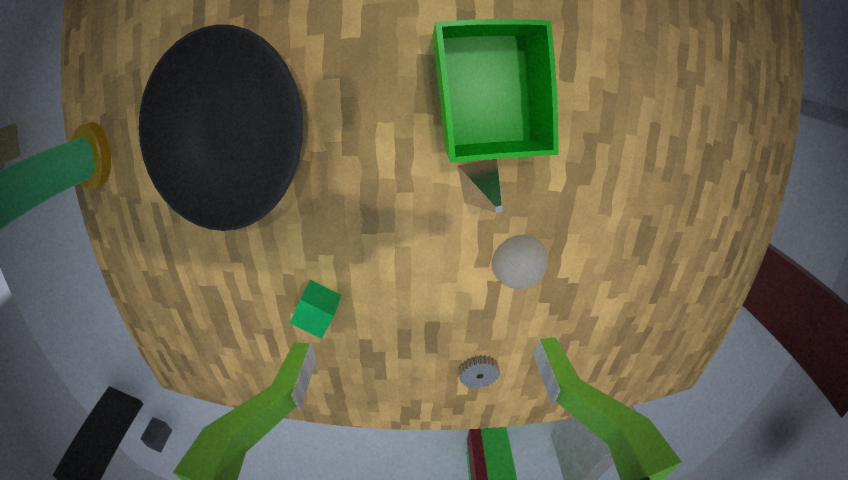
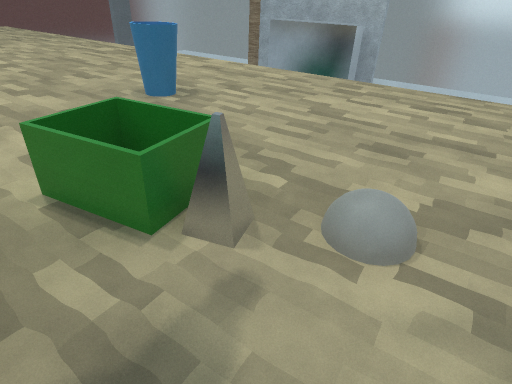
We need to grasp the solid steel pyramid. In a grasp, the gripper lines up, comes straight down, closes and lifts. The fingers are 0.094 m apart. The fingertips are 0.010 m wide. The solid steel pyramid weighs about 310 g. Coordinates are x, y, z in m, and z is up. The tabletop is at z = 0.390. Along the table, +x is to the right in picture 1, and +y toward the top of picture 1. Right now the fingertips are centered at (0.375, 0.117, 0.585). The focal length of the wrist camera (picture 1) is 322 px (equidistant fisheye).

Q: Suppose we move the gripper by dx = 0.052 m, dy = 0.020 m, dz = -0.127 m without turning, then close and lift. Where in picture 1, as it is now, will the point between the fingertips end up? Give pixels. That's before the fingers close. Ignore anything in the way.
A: (493, 203)

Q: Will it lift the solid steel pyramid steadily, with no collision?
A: Yes.
